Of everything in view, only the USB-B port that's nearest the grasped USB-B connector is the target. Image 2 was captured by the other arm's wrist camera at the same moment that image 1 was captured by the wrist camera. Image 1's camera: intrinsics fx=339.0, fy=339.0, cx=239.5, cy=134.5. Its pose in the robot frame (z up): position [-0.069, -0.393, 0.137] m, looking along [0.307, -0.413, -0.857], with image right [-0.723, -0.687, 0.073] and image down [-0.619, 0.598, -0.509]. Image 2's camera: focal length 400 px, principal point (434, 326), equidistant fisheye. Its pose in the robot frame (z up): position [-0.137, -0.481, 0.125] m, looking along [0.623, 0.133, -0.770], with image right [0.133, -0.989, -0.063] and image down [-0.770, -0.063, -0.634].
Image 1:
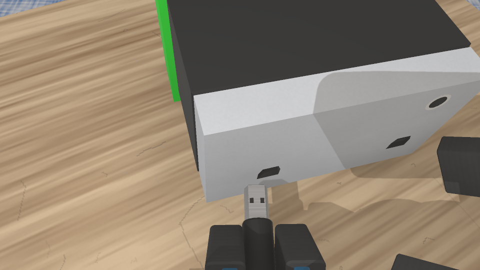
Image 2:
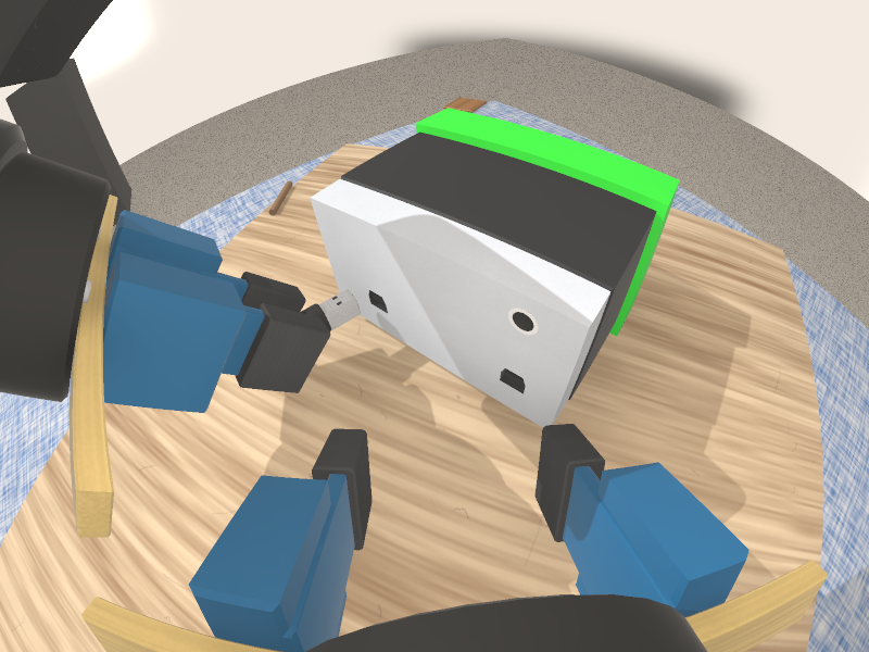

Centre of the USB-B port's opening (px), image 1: (269, 172)
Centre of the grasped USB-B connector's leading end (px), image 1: (255, 188)
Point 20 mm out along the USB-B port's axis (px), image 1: (287, 225)
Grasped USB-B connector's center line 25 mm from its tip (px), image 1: (259, 263)
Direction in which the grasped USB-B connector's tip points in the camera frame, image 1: [-0.02, -0.86, 0.52]
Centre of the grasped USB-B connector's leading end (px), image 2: (353, 300)
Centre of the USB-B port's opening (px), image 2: (377, 301)
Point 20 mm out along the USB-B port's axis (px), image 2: (336, 338)
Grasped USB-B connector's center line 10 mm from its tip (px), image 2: (329, 314)
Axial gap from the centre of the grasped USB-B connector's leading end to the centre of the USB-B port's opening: 5 mm
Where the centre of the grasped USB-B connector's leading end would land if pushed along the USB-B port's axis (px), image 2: (363, 291)
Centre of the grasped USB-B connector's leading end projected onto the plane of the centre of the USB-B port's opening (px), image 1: (251, 175)
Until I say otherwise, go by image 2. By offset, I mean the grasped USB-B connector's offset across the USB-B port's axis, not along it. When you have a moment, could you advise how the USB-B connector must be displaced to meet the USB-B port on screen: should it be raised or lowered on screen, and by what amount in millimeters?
Lowered, 6 mm
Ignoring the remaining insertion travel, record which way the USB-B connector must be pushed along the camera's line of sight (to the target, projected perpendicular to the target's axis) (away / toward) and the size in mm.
Toward, 4 mm
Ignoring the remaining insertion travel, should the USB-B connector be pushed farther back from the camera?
No.
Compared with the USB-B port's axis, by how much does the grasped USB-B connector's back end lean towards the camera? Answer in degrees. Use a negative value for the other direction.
-9
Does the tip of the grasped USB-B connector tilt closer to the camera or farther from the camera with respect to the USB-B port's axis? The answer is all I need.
Closer
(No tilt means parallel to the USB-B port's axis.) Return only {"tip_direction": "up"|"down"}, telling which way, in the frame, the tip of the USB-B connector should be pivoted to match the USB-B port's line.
{"tip_direction": "up"}
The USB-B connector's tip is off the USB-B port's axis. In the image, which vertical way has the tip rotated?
Down
